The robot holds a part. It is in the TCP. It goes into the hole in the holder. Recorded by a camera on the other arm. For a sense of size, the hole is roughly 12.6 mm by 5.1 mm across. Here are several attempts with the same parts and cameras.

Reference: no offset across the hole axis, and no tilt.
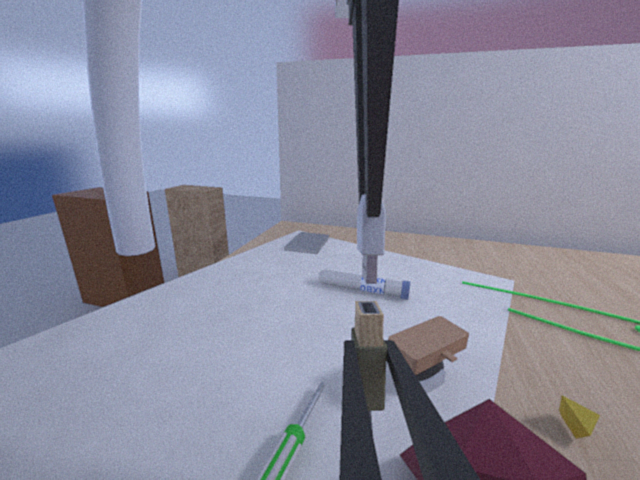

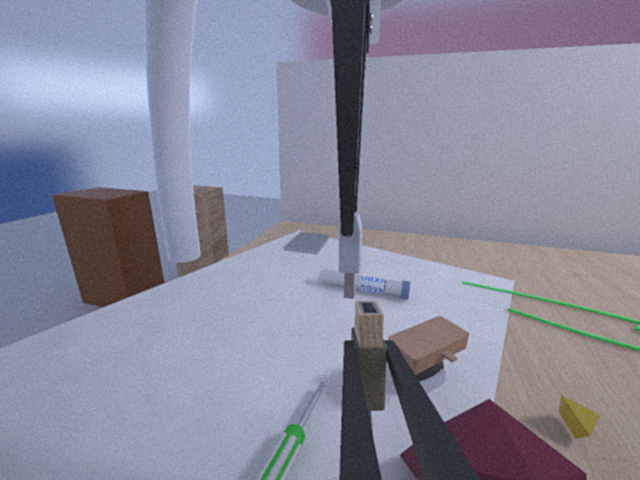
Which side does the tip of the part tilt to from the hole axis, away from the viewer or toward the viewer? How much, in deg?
5° away
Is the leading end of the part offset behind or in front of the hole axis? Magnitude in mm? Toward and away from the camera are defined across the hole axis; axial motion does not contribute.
6 mm behind

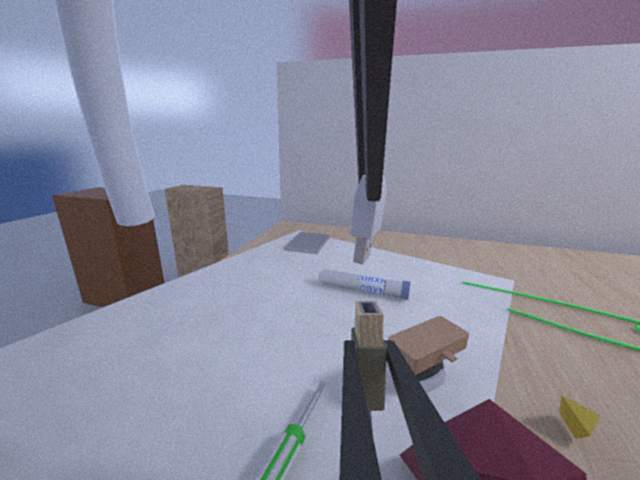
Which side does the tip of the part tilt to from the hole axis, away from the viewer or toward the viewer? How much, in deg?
13° away
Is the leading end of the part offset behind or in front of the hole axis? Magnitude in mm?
3 mm behind

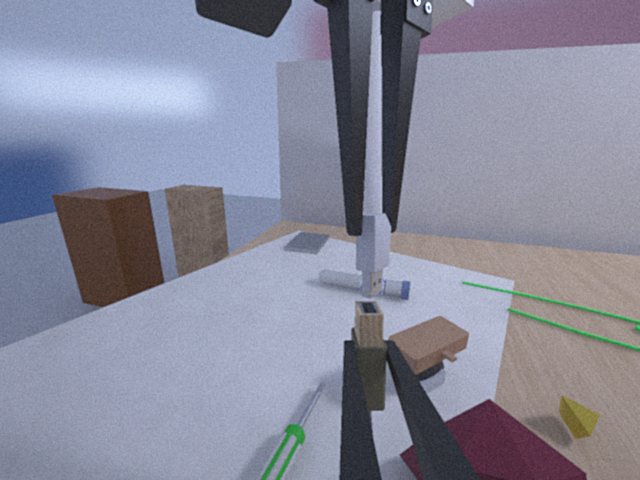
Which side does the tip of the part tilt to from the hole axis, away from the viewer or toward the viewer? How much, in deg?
3° away
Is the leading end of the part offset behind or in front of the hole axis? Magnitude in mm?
8 mm behind

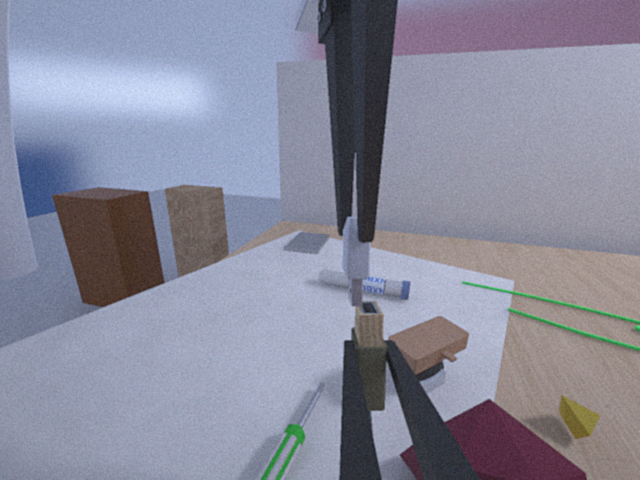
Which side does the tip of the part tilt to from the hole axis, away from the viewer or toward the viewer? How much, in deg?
1° away
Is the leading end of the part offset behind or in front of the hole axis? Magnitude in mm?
1 mm in front

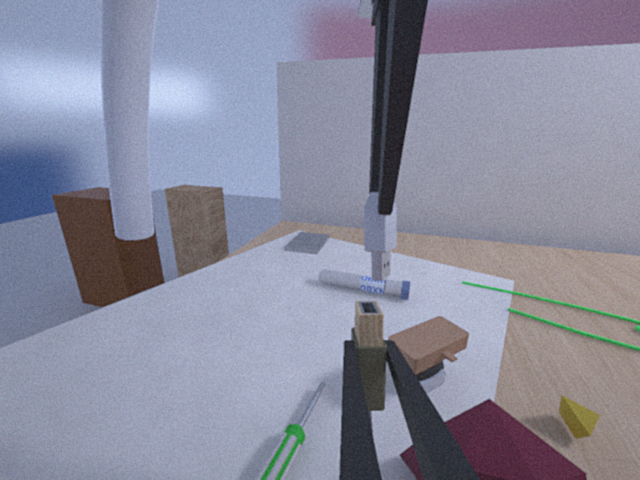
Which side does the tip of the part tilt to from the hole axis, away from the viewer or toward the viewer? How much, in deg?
1° toward
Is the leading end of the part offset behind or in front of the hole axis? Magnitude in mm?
2 mm behind

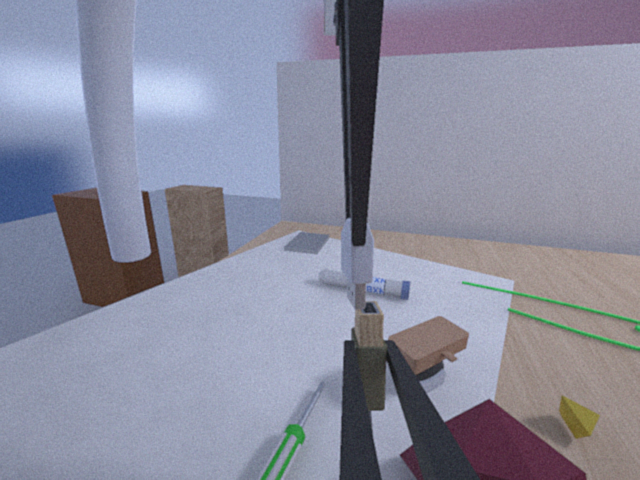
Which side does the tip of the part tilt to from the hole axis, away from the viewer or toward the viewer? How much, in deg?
8° away

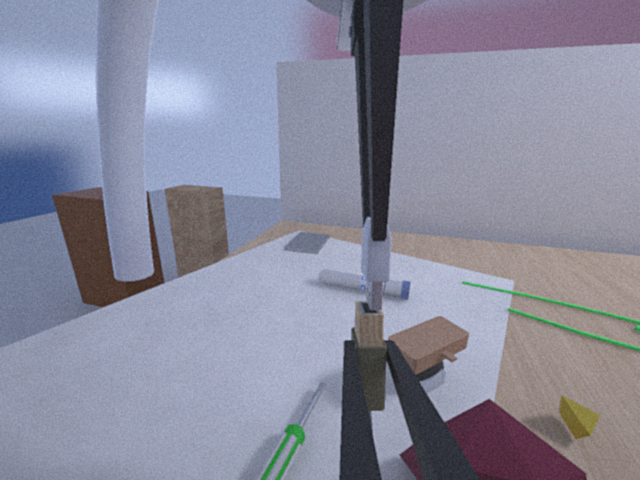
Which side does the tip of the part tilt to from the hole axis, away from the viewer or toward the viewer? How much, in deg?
1° away
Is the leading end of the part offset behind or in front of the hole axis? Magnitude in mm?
3 mm in front
